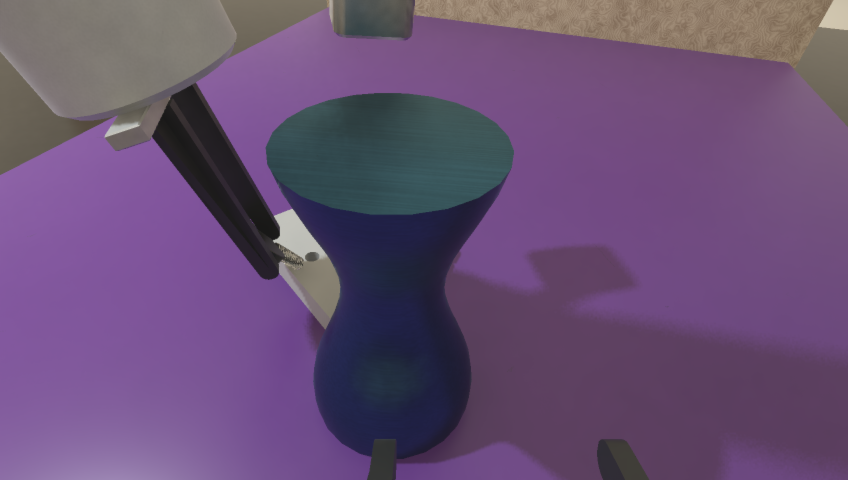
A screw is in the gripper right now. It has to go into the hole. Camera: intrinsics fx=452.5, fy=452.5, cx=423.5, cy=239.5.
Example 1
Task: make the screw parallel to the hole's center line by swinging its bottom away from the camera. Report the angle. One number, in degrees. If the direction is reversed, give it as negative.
-14
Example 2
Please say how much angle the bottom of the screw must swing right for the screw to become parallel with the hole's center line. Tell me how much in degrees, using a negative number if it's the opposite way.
-32
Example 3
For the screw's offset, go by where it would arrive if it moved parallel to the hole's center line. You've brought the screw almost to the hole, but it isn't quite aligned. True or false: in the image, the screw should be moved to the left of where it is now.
False
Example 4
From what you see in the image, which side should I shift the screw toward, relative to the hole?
The right
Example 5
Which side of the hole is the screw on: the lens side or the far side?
the lens side
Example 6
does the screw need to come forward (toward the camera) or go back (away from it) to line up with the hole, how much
back, 7.0 mm
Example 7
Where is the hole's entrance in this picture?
[312, 256]
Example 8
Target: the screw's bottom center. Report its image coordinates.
[298, 263]
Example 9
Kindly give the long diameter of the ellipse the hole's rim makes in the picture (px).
15 px
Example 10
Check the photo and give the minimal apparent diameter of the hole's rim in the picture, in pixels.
10 px
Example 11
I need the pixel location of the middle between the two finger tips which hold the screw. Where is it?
[274, 255]
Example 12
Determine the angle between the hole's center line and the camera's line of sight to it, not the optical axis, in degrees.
48°
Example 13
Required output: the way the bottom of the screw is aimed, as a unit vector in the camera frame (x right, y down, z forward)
[0.40, 0.41, 0.82]
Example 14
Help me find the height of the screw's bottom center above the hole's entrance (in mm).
2.6 mm
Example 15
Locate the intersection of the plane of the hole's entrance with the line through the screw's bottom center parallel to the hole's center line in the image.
[299, 266]
